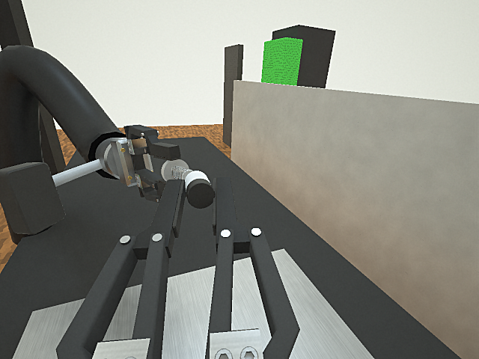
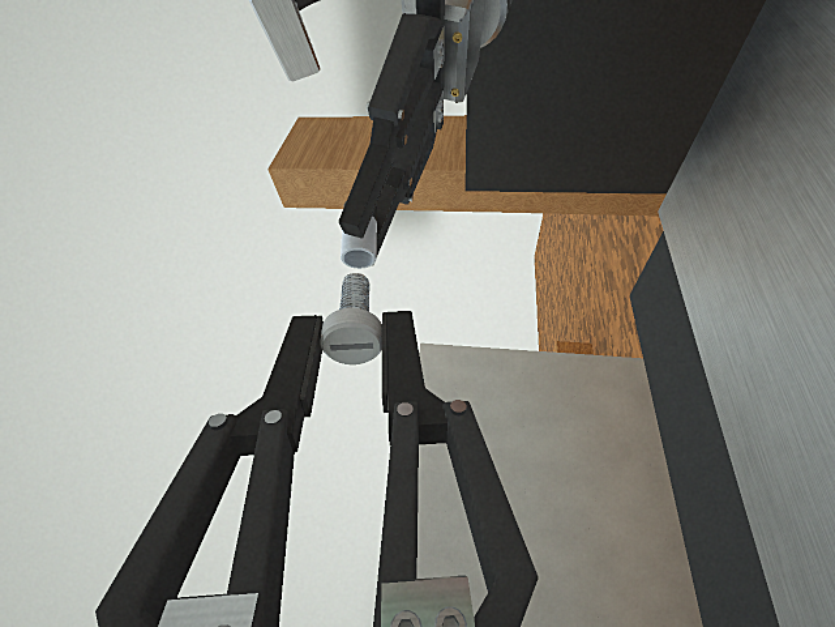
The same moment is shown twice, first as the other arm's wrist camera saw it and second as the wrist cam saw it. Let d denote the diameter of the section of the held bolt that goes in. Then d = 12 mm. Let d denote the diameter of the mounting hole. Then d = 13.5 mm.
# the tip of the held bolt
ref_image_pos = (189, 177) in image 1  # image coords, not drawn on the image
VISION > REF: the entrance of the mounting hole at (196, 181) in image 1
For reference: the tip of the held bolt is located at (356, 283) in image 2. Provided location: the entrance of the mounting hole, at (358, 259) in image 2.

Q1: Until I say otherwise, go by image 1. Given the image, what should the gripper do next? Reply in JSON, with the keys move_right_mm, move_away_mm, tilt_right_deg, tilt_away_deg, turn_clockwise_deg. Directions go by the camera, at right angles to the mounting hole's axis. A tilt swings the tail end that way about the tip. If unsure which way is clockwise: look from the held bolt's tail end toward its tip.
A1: {"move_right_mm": 3.8, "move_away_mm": 0.5, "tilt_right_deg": 19, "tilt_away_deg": 1, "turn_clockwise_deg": 0}
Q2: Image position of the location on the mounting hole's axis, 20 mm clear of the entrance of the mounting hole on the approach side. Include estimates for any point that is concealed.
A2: (193, 175)
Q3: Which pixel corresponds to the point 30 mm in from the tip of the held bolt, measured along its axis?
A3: (176, 172)
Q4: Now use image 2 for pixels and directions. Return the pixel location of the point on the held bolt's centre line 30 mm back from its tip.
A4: (352, 332)
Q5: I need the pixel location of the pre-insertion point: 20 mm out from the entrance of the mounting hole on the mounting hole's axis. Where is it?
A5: (356, 296)
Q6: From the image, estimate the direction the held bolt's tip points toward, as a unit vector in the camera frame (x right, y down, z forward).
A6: [-0.07, -0.68, 0.73]
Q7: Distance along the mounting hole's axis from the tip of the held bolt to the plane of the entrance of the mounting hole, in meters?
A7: 0.015 m
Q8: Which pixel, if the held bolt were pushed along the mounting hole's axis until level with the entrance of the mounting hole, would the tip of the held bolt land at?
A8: (357, 253)
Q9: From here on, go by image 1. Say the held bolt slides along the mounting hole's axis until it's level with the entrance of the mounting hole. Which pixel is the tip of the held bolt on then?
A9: (190, 182)
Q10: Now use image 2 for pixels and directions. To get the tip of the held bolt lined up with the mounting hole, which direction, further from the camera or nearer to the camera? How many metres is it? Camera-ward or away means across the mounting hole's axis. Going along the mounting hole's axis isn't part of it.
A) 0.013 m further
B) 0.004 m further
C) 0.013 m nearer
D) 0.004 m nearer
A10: B
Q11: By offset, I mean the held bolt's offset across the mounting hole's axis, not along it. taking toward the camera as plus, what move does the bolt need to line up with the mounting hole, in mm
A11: -4 mm
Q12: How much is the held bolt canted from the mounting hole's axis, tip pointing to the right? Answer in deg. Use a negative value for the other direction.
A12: 0.9
